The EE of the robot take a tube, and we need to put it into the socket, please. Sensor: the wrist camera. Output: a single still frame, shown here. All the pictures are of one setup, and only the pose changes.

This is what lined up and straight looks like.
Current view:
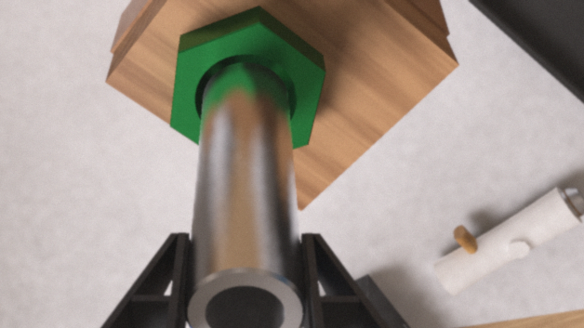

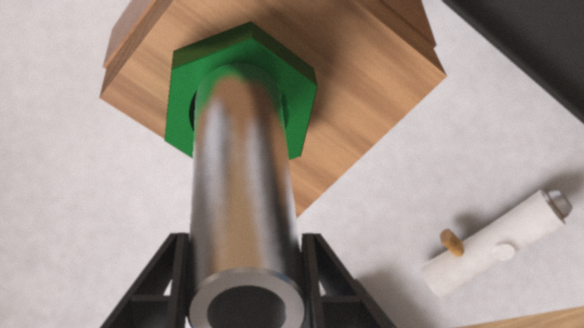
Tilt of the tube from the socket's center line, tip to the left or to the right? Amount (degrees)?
0 degrees
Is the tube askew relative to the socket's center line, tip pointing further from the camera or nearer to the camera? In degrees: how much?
0 degrees
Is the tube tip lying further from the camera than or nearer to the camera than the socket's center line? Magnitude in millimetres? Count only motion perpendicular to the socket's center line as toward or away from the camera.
4.4 mm nearer
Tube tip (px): (238, 102)
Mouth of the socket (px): (239, 114)
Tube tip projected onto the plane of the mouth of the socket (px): (238, 100)

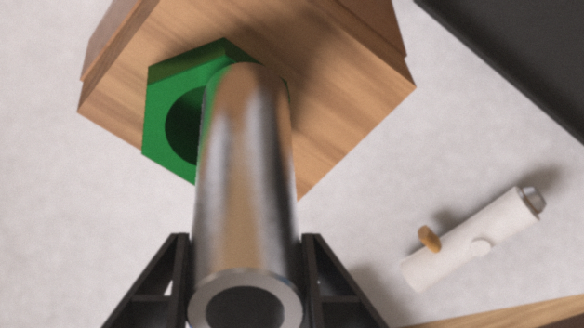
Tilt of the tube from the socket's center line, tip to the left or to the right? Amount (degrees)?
3 degrees right
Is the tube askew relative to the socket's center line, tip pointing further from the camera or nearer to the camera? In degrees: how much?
1 degree further
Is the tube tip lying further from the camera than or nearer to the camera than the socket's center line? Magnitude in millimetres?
9.4 mm nearer
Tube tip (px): (245, 101)
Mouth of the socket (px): (214, 128)
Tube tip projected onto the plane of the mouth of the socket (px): (245, 97)

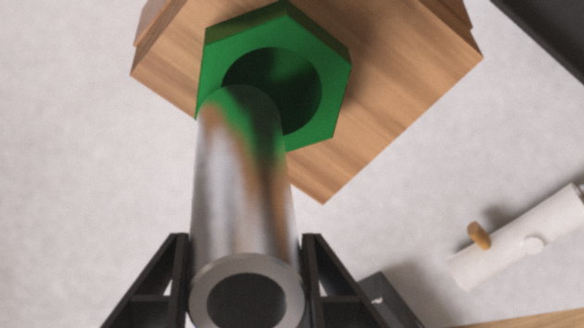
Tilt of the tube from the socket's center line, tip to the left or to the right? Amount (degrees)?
2 degrees left
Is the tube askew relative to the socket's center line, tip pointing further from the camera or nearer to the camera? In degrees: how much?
6 degrees further
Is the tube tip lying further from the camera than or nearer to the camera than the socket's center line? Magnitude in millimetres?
8.1 mm further
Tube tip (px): (238, 123)
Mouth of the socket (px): (271, 94)
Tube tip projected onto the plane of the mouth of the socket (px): (238, 120)
